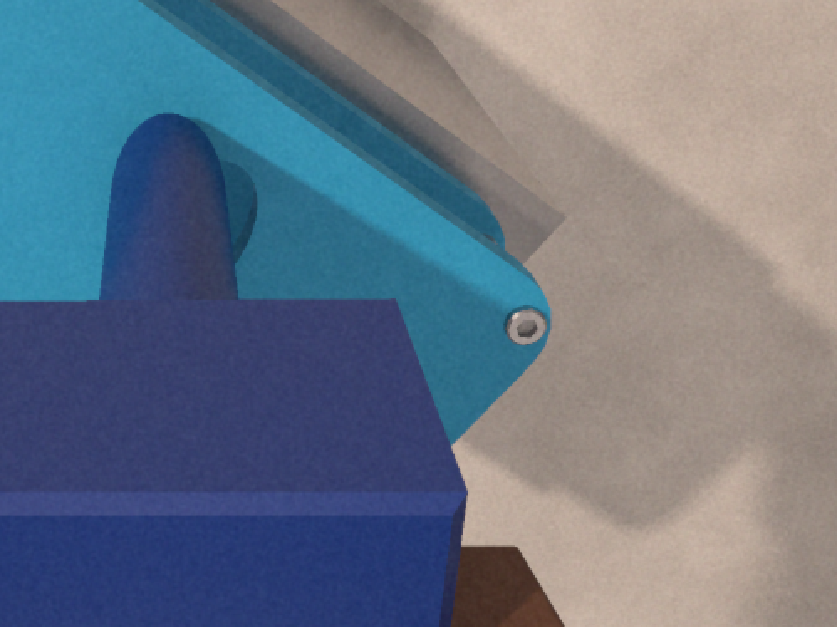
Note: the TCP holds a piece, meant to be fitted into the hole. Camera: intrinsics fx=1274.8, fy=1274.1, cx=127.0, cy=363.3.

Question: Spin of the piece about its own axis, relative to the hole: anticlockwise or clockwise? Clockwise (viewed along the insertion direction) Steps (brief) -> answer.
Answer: Across its tip, its midline runs from [110, 207] to [225, 206]
Matched to the hole, that would run from [120, 175] to [214, 237]
So it's rolled about 36° anticlockwise
Final answer: Anticlockwise
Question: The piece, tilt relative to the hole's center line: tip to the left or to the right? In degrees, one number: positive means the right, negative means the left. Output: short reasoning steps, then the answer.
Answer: Tip at [168, 206]
50 mm back along its center line: [169, 395]
If it were straight, that would be at [178, 402]
The difference has a component of 8.8 px to the left
At about 10.42 px/mm, that's 8.8 / 10.42 = 0.8 mm
Its tail end leans asin(0.8 / 50) = 1° that way, so its tip points to the right
Final answer: 1
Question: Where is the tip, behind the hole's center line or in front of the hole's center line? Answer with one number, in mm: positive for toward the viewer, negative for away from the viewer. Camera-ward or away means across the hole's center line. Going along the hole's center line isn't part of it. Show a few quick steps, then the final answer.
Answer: Tip at [168, 206], hole at [182, 241]
Gap along the axis ≈ 3.4 mm
Pushed straight in, it lands at [167, 197]
Its miss has a component of 45.0 px toward the viewer
Scale that way ≈ 6.93 px/mm
Offset = 45.0 / 6.93 = 6.5 mm
Final answer: 6.5
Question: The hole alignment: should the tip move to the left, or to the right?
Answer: Right
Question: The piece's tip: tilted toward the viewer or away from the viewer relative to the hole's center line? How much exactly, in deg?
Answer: Away, 1 deg
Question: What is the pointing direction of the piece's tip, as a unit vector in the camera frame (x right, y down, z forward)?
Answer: [0.03, -0.47, 0.88]
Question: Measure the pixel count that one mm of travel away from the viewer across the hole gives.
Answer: 6.8
